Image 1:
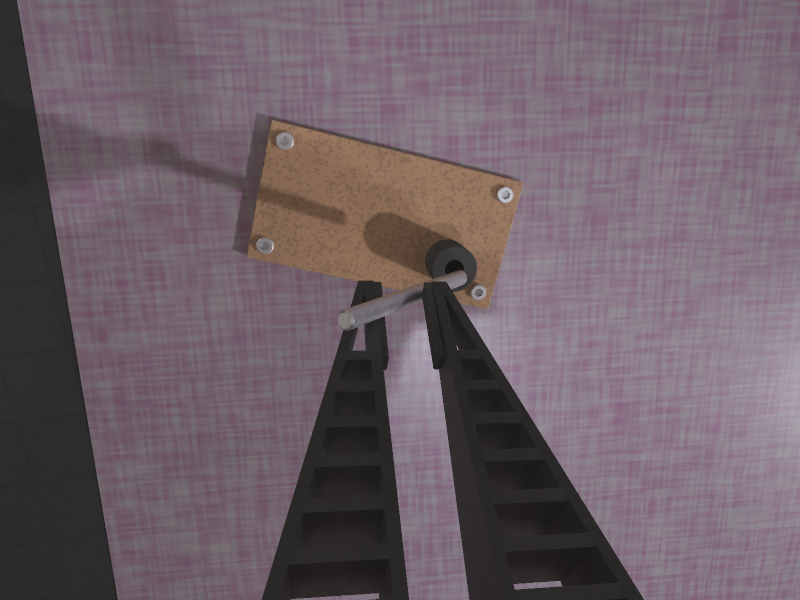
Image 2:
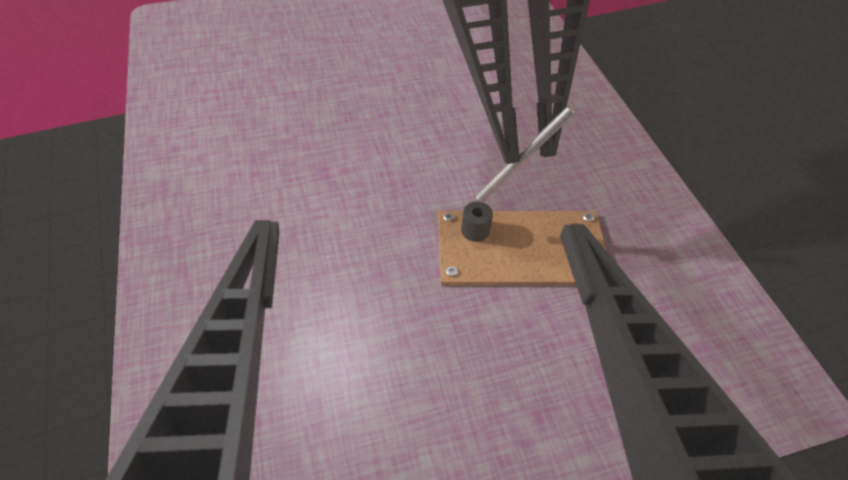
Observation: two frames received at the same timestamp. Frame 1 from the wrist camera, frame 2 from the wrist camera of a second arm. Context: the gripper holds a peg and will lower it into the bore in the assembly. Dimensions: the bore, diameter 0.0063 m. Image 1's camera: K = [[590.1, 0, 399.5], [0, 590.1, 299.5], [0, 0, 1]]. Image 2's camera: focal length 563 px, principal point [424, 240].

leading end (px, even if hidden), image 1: [460, 277]
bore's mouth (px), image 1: [454, 269]
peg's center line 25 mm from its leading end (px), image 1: [424, 291]
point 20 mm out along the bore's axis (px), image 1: [466, 282]
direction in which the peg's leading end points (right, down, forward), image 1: [0.49, -0.18, 0.85]
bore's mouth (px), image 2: [478, 212]
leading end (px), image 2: [478, 199]
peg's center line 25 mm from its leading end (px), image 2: [512, 166]
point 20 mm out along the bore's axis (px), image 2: [482, 185]
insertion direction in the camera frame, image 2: [-0.02, 0.60, 0.80]
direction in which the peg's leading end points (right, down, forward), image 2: [-0.57, 0.57, 0.59]
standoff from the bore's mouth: 9 mm
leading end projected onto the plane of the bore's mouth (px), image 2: [477, 211]
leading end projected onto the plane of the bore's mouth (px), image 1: [455, 271]
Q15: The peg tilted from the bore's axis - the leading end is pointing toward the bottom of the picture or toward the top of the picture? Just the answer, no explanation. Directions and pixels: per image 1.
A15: down
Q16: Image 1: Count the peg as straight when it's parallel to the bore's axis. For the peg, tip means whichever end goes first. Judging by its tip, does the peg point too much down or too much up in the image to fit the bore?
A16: down
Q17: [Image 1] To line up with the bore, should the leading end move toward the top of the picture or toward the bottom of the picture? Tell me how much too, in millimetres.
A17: up, 1 mm
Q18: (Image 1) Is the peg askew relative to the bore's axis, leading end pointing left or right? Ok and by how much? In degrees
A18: right, 34°
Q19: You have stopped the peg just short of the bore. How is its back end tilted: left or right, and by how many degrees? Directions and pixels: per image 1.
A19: Left, 34°
